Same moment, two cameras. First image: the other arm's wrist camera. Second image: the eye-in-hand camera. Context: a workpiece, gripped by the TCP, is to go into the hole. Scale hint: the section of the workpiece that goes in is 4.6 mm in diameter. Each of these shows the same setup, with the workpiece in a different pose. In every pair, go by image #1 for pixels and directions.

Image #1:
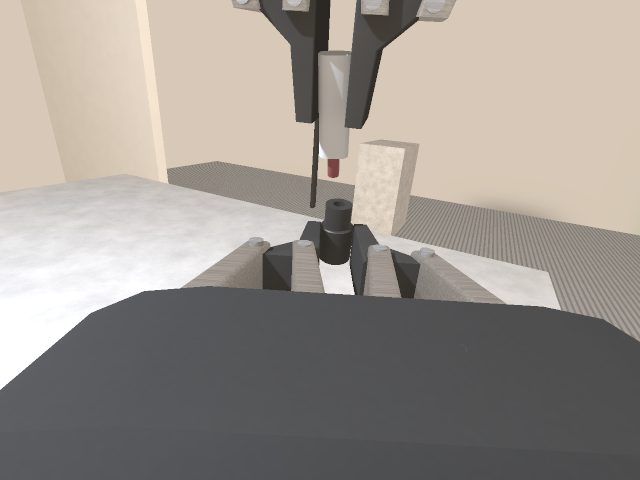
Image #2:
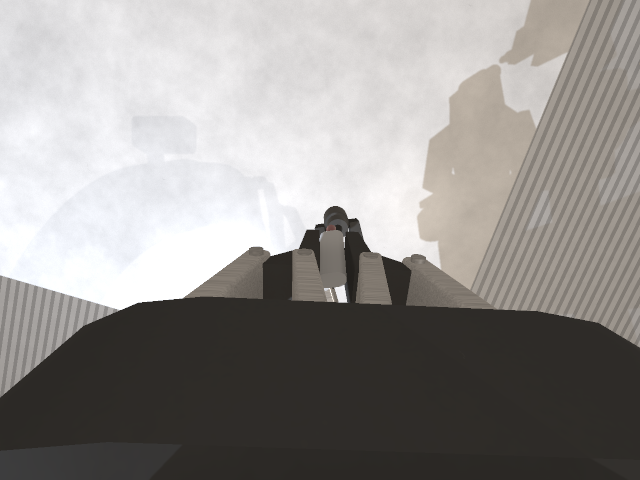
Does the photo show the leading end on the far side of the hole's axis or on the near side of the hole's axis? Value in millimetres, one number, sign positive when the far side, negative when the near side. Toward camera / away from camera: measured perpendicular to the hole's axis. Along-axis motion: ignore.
3.7

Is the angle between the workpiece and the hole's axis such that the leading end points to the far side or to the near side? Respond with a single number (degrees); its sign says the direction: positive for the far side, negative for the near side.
10.5

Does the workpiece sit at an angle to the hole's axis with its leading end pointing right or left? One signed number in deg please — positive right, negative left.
3.0
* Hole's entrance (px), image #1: [339, 203]
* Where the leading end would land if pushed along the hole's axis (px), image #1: [331, 199]
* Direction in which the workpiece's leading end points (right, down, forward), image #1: [0.01, 0.75, 0.66]

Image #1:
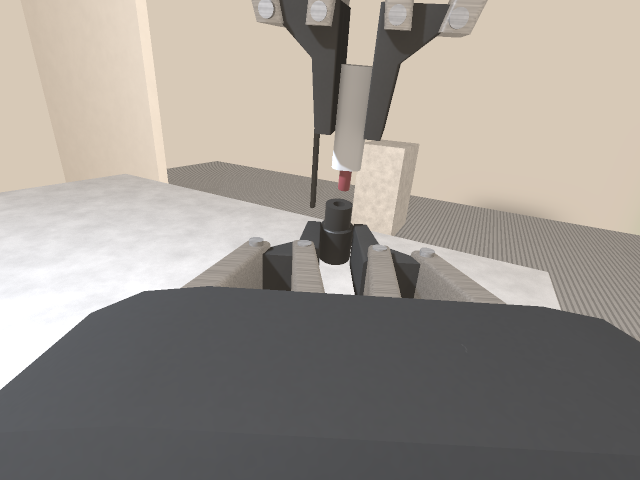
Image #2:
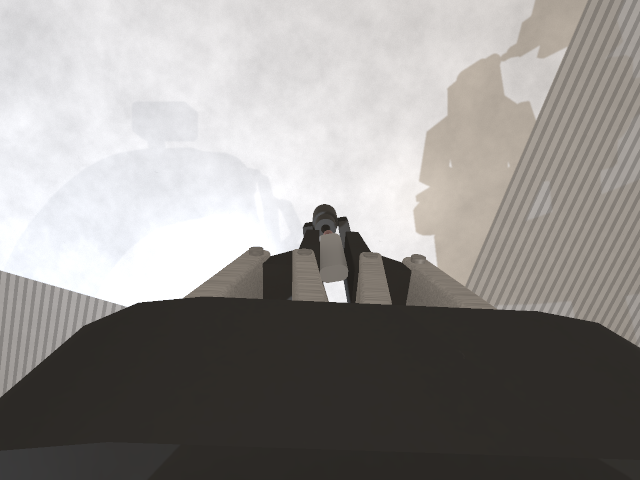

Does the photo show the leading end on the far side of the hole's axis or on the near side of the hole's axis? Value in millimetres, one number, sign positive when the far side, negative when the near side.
-0.6

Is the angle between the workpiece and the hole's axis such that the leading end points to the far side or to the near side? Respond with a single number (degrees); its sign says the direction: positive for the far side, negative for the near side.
1.1

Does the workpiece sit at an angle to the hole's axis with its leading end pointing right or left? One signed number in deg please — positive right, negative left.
-0.9
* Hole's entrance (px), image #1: [339, 203]
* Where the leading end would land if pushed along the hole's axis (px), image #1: [341, 204]
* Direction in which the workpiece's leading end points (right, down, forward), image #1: [-0.07, 0.84, 0.53]
